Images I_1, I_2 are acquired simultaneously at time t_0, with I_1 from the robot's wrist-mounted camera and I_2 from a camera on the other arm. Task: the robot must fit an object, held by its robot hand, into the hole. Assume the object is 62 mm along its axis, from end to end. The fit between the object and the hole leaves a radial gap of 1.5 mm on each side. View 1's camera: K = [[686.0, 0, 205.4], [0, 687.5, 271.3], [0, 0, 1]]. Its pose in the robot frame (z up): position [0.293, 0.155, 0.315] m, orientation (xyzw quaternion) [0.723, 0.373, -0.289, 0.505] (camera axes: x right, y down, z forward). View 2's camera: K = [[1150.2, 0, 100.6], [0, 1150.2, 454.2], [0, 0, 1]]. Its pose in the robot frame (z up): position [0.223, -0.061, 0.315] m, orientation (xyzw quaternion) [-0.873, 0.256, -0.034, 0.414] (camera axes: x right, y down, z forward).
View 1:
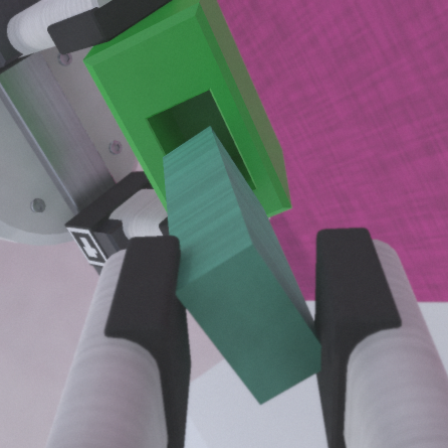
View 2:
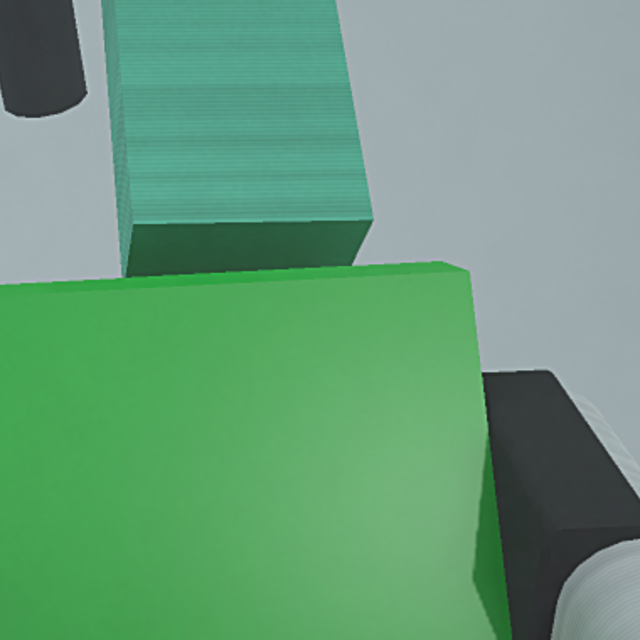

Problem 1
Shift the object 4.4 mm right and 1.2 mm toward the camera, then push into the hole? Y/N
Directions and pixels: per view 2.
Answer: No. That move goes the wrong way. Tilt the object's back end 2.6 degrees right and 8.1 degrees toward the camera, pivoting on its tip. Turn it 7.3 degrees clockwise, as seen from its back end. Move the object 4.4 mm left and 1.2 mm toward the camera. Then slide it straight in.
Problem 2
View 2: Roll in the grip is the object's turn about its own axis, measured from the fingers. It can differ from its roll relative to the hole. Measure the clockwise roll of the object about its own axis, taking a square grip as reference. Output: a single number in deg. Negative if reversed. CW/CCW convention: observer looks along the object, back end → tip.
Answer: -29.3
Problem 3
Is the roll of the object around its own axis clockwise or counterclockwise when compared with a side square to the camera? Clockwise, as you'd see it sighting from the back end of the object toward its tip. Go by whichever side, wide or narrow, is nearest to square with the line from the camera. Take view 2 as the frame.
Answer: counterclockwise
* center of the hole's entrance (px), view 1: [202, 155]
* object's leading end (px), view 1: [214, 183]
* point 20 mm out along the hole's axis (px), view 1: [199, 192]
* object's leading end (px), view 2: [243, 257]
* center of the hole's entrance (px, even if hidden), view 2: [200, 326]
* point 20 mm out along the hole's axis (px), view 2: [189, 131]
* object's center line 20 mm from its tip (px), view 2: [222, 87]
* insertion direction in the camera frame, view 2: [0.03, 0.97, -0.24]
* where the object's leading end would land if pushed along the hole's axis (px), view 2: [247, 327]
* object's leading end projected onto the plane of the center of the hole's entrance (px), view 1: [215, 170]
